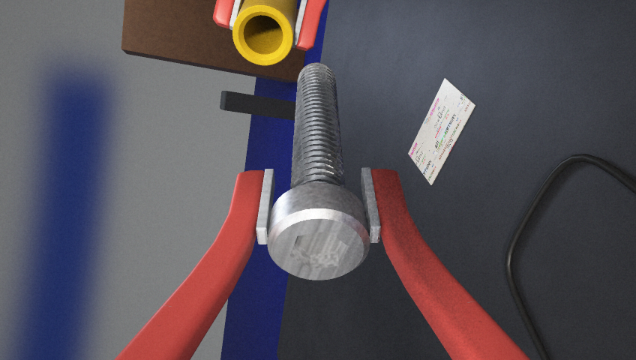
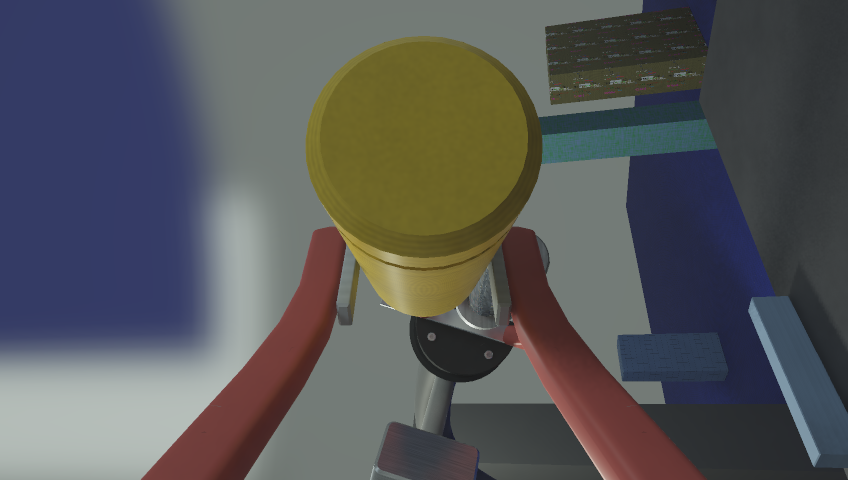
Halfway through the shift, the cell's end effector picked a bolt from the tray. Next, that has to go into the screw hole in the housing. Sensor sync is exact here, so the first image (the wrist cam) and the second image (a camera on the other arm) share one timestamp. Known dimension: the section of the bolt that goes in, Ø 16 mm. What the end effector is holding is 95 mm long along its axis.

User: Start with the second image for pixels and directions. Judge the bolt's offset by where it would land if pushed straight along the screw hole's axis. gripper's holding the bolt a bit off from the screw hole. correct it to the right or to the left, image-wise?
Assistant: to the left
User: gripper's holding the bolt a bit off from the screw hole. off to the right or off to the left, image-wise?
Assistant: to the right
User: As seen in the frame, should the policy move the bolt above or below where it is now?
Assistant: Below
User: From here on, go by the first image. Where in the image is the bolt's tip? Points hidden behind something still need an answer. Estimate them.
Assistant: (316, 79)
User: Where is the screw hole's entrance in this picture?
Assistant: (262, 37)
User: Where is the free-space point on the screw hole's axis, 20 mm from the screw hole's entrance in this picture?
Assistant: (258, 54)
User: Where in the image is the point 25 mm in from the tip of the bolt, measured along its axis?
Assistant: (316, 108)
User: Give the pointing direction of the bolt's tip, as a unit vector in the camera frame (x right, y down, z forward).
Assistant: [-0.01, -0.62, 0.79]
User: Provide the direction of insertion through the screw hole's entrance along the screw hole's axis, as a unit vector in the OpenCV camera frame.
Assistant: [-0.01, -0.62, 0.79]
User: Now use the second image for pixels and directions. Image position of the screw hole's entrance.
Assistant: (424, 259)
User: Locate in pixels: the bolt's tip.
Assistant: (520, 257)
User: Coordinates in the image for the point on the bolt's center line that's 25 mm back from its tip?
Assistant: (506, 273)
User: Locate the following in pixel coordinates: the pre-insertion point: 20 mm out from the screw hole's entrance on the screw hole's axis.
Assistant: (424, 273)
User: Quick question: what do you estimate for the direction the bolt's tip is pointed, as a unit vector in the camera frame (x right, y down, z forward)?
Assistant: [0.00, -0.23, -0.97]
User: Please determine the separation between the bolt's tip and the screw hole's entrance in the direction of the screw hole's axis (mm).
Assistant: 18.9
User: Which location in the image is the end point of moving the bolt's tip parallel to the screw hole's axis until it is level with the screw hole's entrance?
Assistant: (534, 241)
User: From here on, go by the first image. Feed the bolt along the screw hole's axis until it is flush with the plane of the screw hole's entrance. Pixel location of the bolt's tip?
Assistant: (316, 61)
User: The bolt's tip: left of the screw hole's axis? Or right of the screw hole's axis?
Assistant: Right
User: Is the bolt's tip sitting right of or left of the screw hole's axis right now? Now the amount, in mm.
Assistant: 24.7 mm right
